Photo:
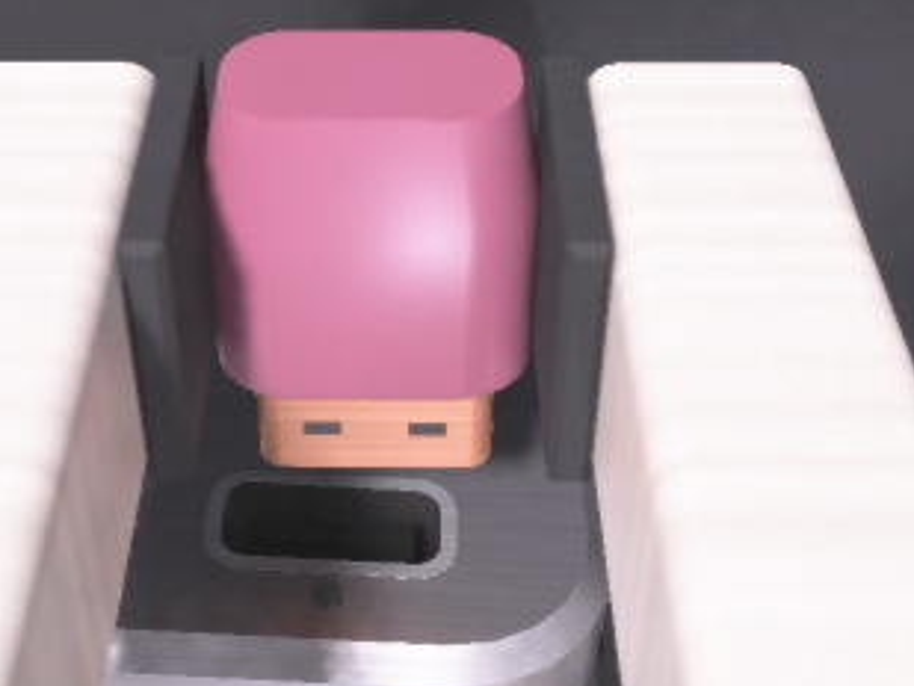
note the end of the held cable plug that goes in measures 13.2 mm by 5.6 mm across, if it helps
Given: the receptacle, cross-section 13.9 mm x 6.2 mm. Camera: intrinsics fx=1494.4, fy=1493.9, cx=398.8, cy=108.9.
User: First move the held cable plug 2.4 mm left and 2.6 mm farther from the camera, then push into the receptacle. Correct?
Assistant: No. Tilt the held cable plug's back end 3.4° right and 4.6° farther from the camera, pivoting on its tip. Then make that move, and push it straight in.
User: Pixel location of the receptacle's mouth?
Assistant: (331, 522)
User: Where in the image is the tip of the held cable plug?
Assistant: (376, 432)
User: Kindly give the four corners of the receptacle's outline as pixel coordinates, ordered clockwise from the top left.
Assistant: (228, 480), (440, 492), (441, 566), (216, 554)
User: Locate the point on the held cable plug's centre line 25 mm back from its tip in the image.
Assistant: (370, 80)
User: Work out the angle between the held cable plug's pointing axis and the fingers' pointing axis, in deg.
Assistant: 90.0°
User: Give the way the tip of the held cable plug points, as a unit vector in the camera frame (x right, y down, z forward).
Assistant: [0.00, 0.81, 0.58]
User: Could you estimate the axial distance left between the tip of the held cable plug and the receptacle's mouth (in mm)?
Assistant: 10.4 mm
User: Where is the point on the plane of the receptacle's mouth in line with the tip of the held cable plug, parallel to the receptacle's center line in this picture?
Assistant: (367, 556)
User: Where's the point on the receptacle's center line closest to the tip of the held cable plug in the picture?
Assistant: (338, 399)
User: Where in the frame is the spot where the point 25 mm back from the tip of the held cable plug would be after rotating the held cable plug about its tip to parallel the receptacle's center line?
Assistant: (402, 59)
